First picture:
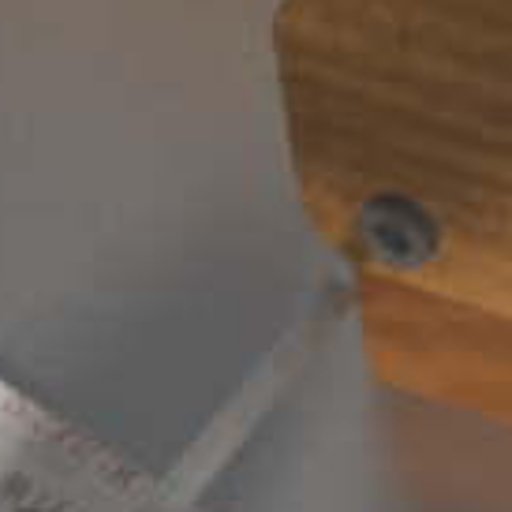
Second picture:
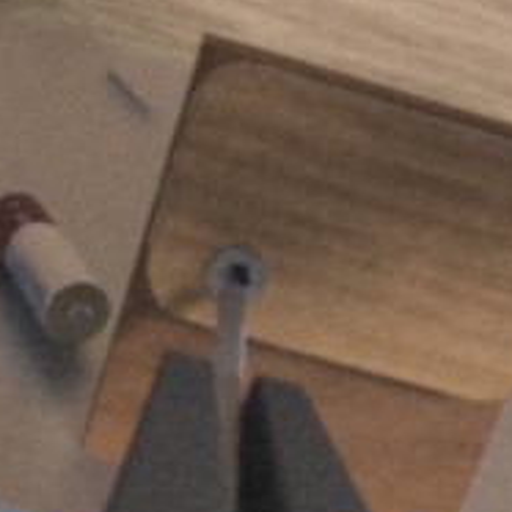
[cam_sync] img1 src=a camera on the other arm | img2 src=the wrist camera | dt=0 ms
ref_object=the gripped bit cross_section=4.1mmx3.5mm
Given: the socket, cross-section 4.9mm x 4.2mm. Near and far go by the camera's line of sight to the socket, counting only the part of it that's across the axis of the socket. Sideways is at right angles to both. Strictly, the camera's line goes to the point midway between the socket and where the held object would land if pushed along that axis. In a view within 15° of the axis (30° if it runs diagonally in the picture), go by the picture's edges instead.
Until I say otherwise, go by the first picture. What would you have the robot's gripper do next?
Swing the gripped bit's tail end 2.5° right, pivoting on its leading end. Shift the gripped bit 0.0009 m right. Then slide it straight in.
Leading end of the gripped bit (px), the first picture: (341, 292)
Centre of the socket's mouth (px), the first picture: (391, 239)
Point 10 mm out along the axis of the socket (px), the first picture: (343, 304)
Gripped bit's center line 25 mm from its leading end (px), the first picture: (197, 466)
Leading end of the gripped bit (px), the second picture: (232, 295)
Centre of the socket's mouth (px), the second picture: (236, 277)
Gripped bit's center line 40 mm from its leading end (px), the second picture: (225, 417)
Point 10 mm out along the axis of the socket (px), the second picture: (238, 300)
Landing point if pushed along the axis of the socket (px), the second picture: (230, 274)
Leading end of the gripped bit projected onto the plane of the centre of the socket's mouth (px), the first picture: (383, 236)
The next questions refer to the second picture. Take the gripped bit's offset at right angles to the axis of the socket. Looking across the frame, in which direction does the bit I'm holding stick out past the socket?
To the left.
